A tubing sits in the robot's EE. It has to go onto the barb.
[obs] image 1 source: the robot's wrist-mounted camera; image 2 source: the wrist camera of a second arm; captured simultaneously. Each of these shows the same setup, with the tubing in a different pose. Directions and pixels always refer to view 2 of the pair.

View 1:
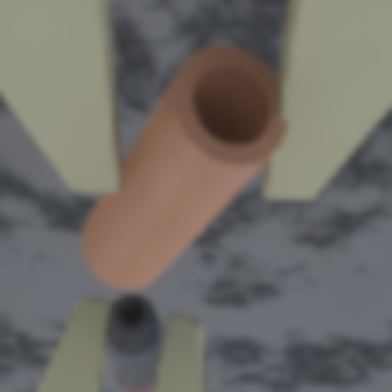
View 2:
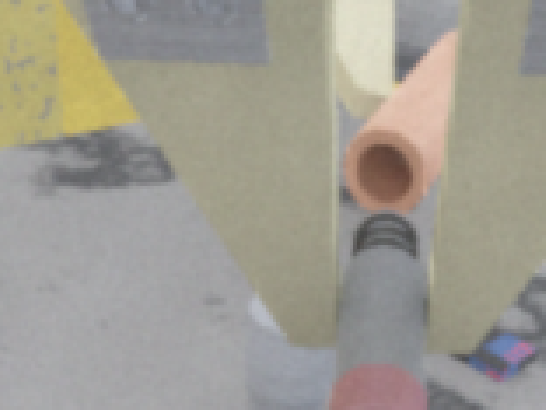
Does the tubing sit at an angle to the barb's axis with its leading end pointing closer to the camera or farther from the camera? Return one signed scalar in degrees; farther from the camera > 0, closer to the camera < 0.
-4

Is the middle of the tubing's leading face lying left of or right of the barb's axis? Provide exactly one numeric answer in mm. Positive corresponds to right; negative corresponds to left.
-1

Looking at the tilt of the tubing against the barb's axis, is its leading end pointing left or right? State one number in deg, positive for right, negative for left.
-18

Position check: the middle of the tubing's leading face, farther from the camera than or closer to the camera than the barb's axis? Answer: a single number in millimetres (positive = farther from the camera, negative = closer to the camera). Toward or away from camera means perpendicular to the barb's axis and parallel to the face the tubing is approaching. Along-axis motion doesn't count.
4

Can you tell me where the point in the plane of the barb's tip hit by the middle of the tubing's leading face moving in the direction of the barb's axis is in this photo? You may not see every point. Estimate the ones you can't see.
(380, 256)

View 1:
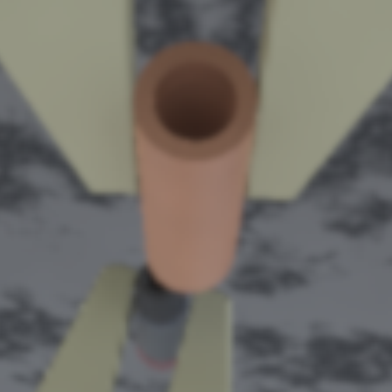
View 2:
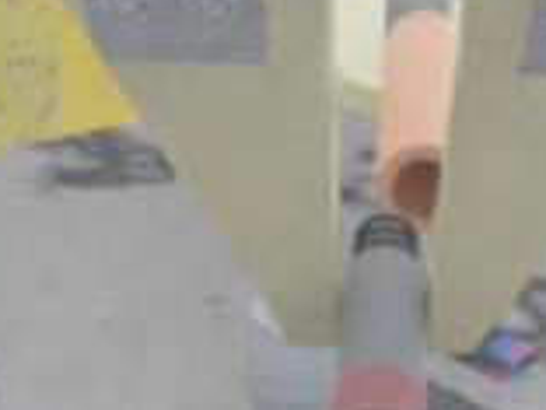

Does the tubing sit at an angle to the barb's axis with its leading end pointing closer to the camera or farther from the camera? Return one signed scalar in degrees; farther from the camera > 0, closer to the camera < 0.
0

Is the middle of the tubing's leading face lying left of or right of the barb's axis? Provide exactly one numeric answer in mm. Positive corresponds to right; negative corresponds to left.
6

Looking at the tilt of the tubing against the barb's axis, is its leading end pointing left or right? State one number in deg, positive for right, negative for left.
0

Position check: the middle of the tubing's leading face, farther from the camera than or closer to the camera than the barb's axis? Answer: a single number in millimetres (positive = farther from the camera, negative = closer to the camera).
2

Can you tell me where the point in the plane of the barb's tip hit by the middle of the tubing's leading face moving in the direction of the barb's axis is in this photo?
(421, 242)

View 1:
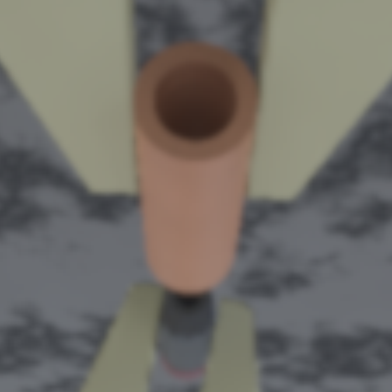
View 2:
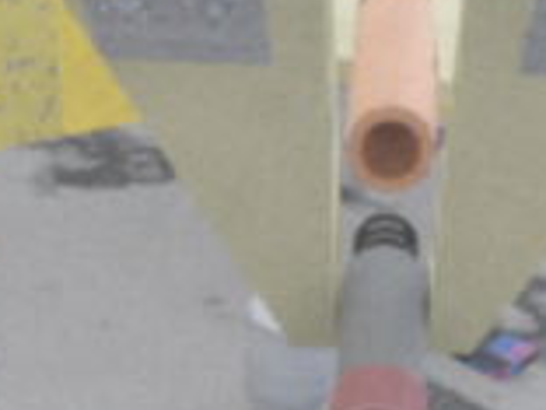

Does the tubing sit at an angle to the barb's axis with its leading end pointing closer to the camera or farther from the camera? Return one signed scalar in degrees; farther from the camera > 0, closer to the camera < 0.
0

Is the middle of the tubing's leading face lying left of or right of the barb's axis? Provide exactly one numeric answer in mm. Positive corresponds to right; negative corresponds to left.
0

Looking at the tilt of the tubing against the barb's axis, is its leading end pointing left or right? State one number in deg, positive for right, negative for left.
0

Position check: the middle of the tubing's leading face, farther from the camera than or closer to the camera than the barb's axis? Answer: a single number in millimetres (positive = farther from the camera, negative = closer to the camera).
0

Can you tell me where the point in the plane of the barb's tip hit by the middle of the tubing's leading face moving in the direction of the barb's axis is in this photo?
(386, 232)

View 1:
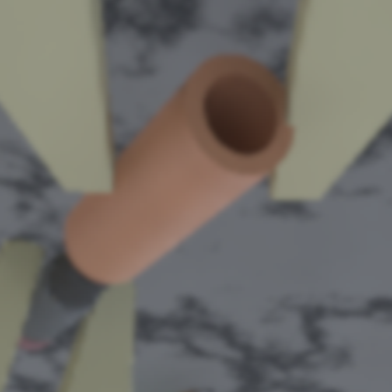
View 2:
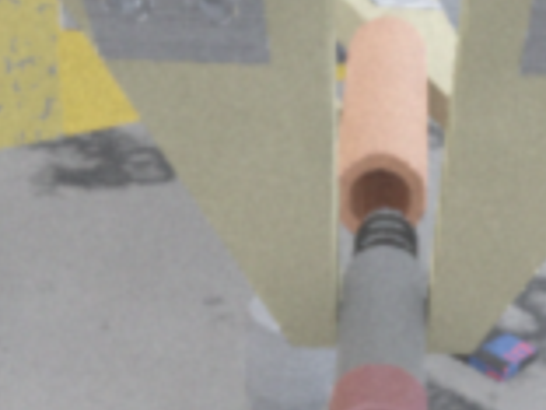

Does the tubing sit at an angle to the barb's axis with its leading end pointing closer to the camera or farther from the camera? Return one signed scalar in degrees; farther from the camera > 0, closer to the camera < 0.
0

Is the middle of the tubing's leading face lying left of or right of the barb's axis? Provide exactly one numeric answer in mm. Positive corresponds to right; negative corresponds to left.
-1

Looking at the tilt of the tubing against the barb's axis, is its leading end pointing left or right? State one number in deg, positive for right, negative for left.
0

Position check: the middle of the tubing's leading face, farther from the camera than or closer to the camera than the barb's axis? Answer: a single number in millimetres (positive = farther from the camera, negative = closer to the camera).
1

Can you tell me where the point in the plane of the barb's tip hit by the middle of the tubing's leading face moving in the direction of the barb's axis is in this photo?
(377, 236)

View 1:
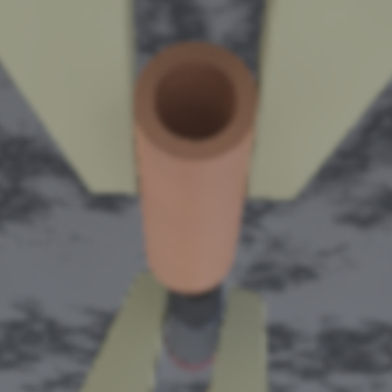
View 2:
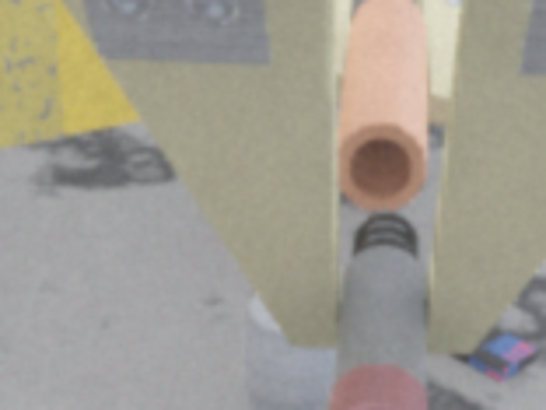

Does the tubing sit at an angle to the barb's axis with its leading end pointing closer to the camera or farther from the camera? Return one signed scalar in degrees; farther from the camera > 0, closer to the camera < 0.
0

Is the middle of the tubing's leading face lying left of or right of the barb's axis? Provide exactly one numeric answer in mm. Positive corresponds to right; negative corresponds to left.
-2

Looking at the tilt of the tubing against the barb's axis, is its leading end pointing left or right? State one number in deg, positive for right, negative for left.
0

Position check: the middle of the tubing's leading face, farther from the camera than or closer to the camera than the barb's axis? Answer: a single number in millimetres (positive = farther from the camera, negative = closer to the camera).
-1

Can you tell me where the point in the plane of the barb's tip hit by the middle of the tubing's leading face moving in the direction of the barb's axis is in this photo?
(377, 229)

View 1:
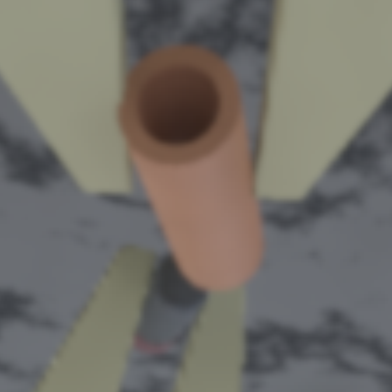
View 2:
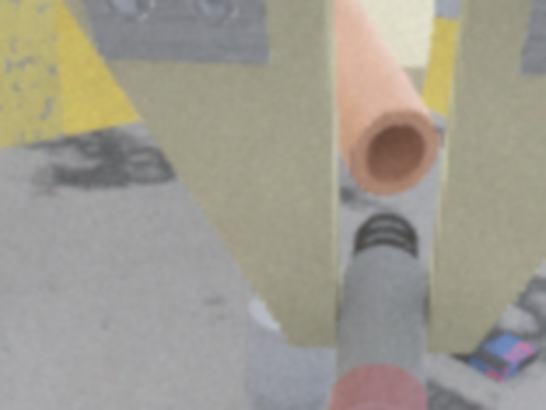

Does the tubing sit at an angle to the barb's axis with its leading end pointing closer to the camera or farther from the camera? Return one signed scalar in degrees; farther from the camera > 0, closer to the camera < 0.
5

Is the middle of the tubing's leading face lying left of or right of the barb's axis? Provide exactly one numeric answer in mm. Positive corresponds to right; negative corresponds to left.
1

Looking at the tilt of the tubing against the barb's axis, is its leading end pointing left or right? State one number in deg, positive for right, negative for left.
20

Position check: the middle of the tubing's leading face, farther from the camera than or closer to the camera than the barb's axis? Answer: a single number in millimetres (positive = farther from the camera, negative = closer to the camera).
-4

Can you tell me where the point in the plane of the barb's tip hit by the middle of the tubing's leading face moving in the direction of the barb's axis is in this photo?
(392, 212)
